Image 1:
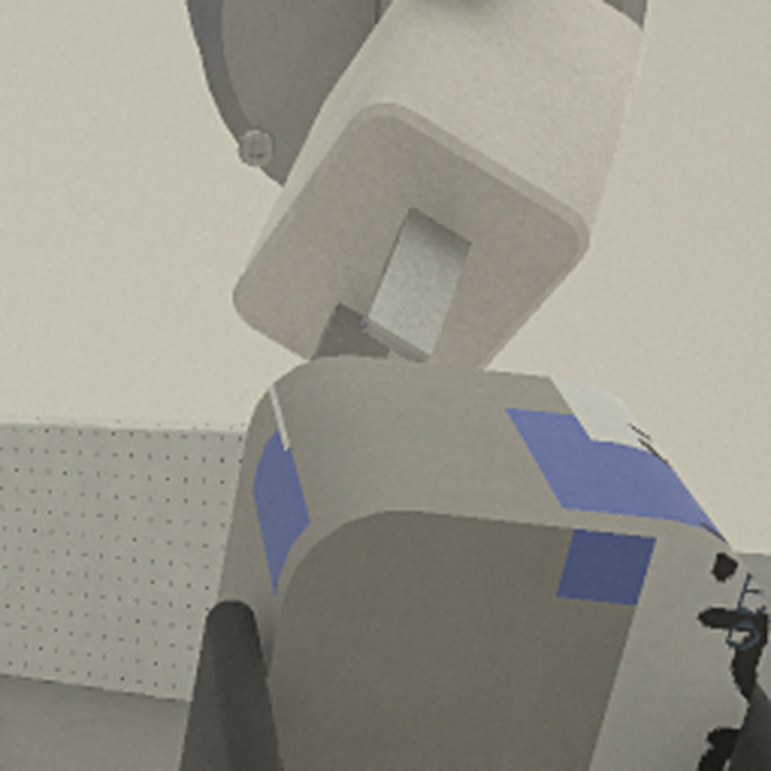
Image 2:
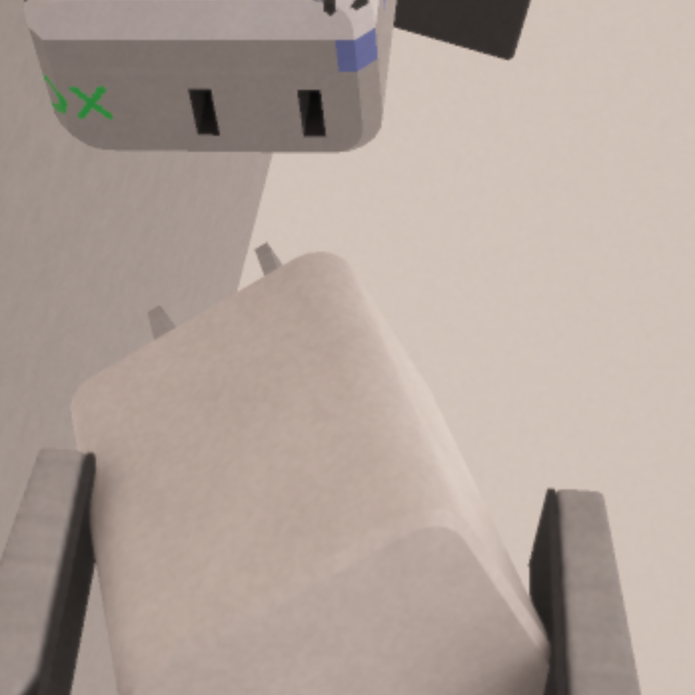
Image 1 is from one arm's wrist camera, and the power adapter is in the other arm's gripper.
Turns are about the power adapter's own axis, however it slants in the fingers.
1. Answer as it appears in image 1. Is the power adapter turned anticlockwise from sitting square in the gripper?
No
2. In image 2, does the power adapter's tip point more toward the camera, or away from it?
Away
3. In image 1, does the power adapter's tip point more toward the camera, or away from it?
Toward
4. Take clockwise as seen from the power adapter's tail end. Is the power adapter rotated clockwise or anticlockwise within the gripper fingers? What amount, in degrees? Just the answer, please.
Anticlockwise, 31°
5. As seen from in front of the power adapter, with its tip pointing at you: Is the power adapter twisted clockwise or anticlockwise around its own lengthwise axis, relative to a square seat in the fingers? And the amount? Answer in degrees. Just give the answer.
Clockwise, 31°
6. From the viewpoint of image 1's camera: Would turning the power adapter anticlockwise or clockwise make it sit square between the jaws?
Anticlockwise
